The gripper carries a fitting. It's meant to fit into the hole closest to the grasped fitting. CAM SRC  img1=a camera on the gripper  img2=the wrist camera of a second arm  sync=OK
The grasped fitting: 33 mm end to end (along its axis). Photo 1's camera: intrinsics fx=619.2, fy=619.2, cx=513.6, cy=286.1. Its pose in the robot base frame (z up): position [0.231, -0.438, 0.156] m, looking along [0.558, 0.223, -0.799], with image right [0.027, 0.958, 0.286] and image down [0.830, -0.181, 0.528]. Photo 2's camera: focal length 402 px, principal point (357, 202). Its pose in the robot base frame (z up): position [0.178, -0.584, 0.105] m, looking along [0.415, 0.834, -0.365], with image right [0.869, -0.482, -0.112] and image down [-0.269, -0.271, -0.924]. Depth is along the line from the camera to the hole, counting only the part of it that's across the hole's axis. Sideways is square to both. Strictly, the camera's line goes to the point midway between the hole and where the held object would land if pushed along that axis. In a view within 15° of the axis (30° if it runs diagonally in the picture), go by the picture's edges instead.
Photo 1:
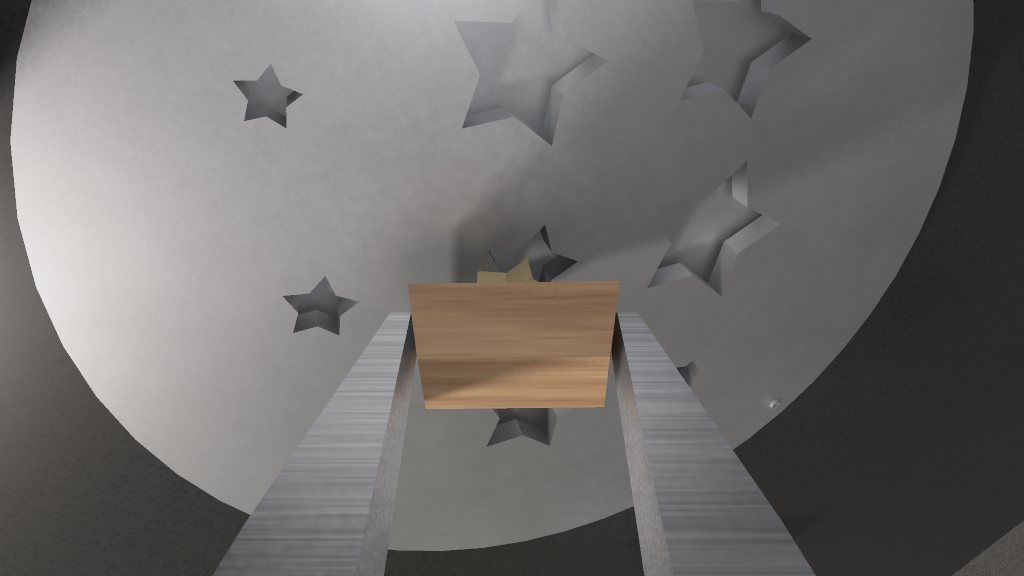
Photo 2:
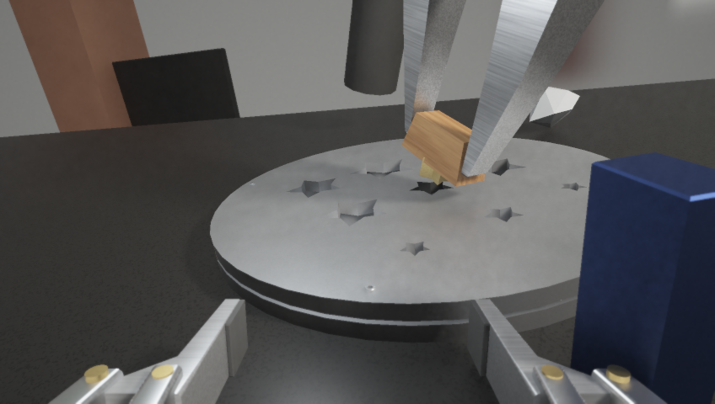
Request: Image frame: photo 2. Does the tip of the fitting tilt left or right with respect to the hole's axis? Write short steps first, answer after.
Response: Tip at (436, 176)
30 mm back along its center line: (449, 129)
If it were straight, that would be at (434, 126)
The difference has a component of 14.1 px right
At about 1.82 px/mm, that's 14.1 / 1.82 = 7.7 mm
Its rear end leans asin(7.7 / 30) = 15° that way, so its tip points left
So: left
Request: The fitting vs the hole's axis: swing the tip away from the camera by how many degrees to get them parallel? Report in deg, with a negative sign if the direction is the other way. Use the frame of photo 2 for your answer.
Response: -10
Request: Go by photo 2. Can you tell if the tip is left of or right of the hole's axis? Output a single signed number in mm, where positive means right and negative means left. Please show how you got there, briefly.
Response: Tip at (436, 176), hole at (430, 186)
Gap along the axis ≈ 8.8 mm
Pushed straight in, it lands at (437, 189)
Its miss has a component of 6.4 px right
Scale that way ≈ 1.66 px/mm
Offset = 6.4 / 1.66 = 3.9 mm
So: 3.9
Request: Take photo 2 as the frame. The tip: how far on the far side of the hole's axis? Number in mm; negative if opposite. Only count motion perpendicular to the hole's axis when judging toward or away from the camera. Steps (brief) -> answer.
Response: Photo 2: tip at (436, 176), hole at (430, 186)
Photo 1: tip at (514, 289), hole at (530, 270)
Let g be the gap along the axis, d the offset away from photo 2's camera, and s the offset to the right in photo 2
s ≈ 3.9 mm
In photo 2 it looks 6.1 mm out along the axis: 0.94 g + 0.34 d = 6.1
In photo 1 it looks 2.2 mm out along the axis: 0.59 g + 0.72 d + 0.36 s = 2.2
Solving: g = 8.7 mm, d = -6.0 mm
So: -6.0
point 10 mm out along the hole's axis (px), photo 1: (541, 289)
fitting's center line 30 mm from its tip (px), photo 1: (514, 375)
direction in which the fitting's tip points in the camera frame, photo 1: [0.00, -0.64, 0.77]
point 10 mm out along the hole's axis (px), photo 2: (430, 171)
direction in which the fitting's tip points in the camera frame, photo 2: [-0.12, 0.83, 0.54]
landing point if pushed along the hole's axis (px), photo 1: (505, 272)
